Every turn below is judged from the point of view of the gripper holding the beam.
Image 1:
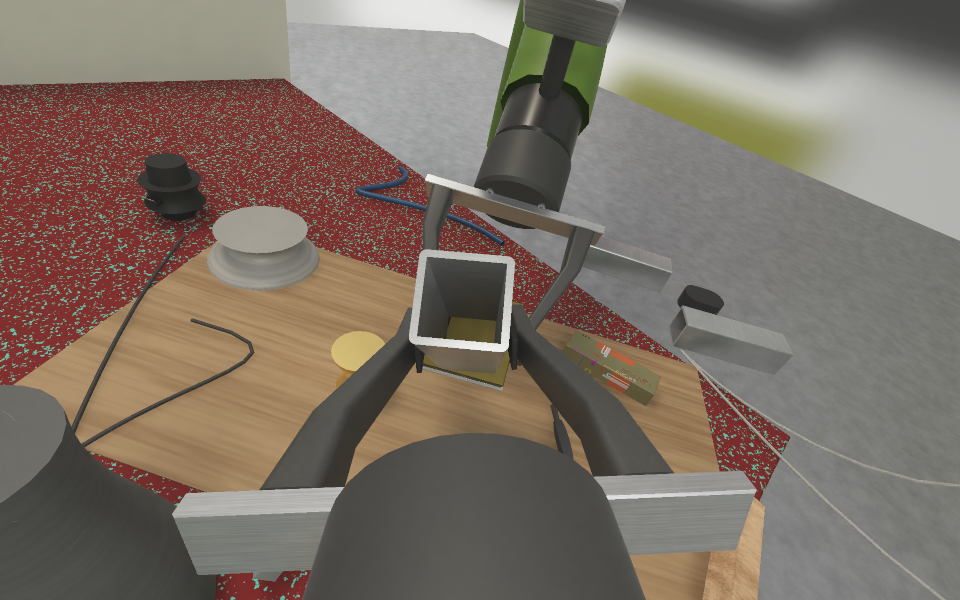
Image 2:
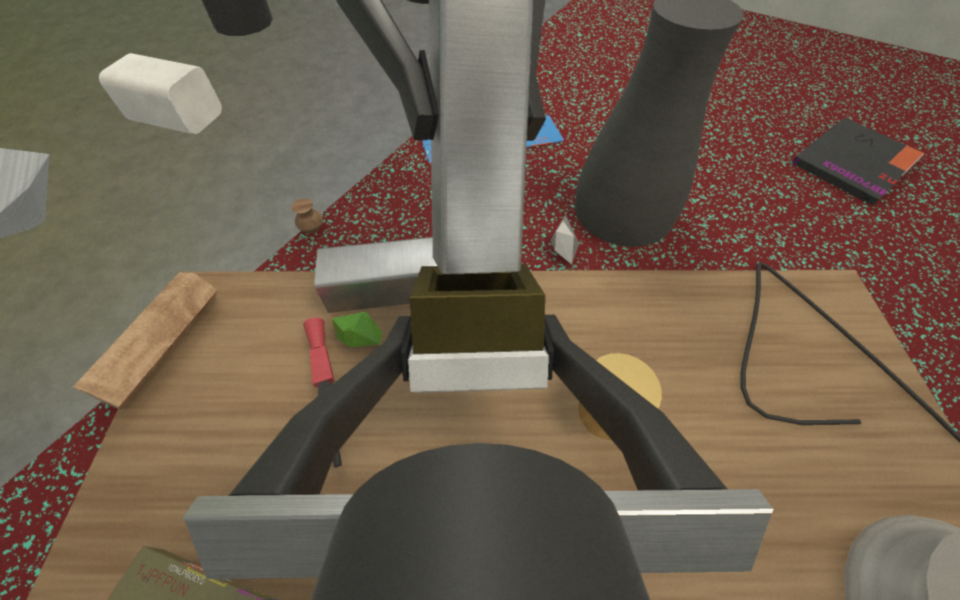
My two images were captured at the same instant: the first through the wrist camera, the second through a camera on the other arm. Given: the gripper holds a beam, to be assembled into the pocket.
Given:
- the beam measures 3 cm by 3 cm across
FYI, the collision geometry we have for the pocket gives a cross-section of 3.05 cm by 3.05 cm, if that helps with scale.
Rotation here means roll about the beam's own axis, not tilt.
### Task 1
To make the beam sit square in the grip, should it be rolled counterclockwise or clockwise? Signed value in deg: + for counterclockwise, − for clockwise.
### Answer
7
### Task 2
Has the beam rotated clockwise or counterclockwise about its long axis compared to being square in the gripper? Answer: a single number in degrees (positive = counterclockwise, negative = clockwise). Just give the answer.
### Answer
-7
